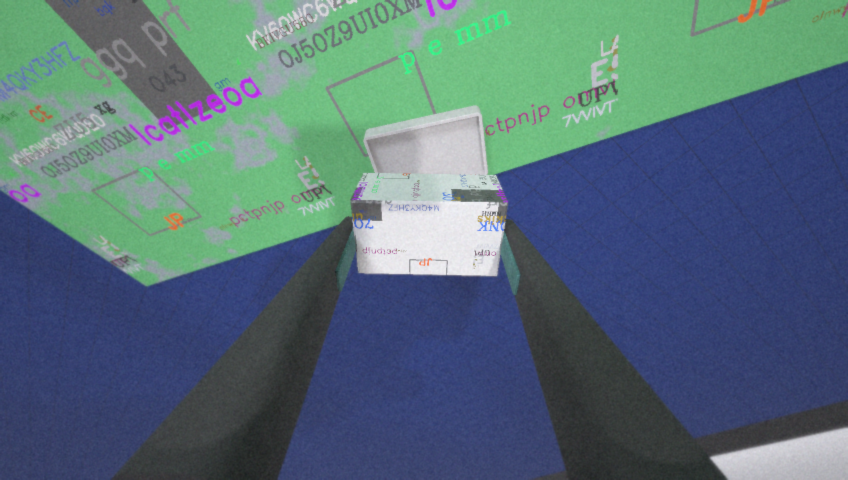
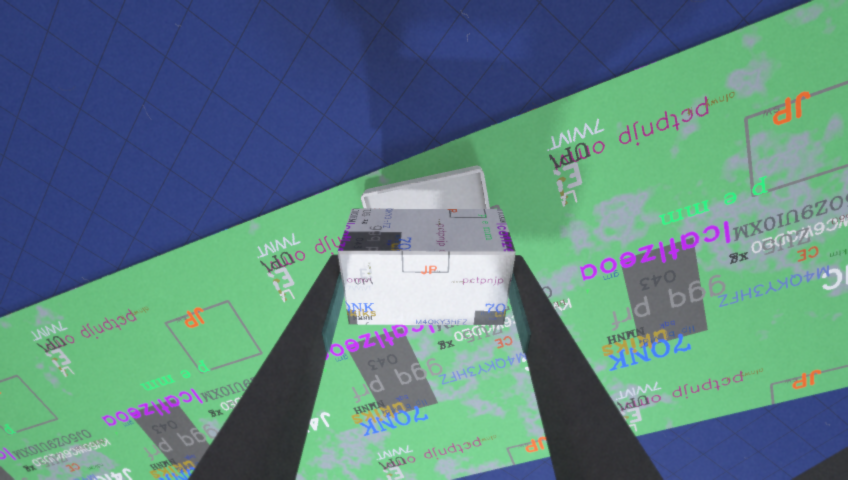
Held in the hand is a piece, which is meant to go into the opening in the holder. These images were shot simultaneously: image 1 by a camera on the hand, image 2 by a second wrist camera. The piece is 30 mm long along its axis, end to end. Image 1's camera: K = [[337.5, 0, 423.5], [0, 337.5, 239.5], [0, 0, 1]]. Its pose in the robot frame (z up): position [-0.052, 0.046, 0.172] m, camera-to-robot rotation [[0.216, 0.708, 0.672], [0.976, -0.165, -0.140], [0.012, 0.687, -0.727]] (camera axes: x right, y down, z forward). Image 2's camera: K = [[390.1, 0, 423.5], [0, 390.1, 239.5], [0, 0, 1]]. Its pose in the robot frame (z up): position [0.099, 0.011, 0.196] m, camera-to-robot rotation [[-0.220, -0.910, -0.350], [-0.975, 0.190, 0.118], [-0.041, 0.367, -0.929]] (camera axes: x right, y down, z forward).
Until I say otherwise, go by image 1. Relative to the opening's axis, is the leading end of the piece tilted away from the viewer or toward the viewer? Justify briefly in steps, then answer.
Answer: Leading end at [428, 207]
20 mm back along its center line: [428, 229]
If it were straight, that would be at [429, 237]
The difference has a component of 7.5 px toward the viewer
At about 1.8 px/mm, that's 7.5 / 1.8 = 4.2 mm
Its tail end leans asin(4.2 / 20) = 12° that way, so its leading end points away from the viewer
=> Away
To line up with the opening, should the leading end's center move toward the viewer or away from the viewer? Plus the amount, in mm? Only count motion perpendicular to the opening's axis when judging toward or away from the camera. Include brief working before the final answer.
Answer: Image 1: leading end at [428, 207], opening at [428, 157]
Image 2: leading end at [426, 243], opening at [428, 217]
Let g be the gap along the axis, d the offset away from image 1's camera, and s the offset to the right in image 1
s ≈ -0.6 mm
In image 1 it looks 22.2 mm out along the axis: 0.5 g + 0.87 d = 22.2
In image 2 it looks 10.5 mm out along the axis: 0.32 g - 0.94 d + 0.13 s = 10.5
Solving: g = 40.2 mm, d = 2.4 mm
=> Toward, 2.4 mm
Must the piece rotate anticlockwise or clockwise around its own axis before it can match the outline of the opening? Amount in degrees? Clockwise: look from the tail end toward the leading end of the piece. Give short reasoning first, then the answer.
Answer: Across its leading end, its midline runs from [368, 206] to [489, 208]
Matched to the opening, that would run from [371, 218] to [489, 196]
So it's rolled about 13° clockwise
=> Anticlockwise, 13 degrees
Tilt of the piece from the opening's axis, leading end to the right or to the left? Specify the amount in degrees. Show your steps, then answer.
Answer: Leading end at [428, 207]
20 mm back along its center line: [428, 229]
If it were straight, that would be at [429, 237]
The difference has a component of 1.1 px to the left
At about 2.43 px/mm, that's 1.1 / 2.43 = 0.5 mm
Its tail end leans asin(0.5 / 20) = 1° that way, so its leading end points to the right
=> Right, 1 degree
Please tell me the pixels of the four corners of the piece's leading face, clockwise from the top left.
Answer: [365, 173], [493, 176], [485, 238], [371, 235]
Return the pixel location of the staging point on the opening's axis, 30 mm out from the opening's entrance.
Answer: [429, 190]
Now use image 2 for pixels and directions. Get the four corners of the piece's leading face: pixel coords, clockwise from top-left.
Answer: [354, 209], [499, 209], [491, 274], [361, 273]
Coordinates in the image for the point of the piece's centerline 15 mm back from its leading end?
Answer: [426, 266]
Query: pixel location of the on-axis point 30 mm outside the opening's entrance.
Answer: [426, 239]
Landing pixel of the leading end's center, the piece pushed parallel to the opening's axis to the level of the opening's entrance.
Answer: [429, 213]
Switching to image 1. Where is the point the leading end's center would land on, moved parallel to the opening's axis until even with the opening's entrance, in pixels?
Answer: [427, 161]
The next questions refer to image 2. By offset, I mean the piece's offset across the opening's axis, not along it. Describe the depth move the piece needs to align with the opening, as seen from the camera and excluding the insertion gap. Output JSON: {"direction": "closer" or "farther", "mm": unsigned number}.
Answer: {"direction": "farther", "mm": 2.4}
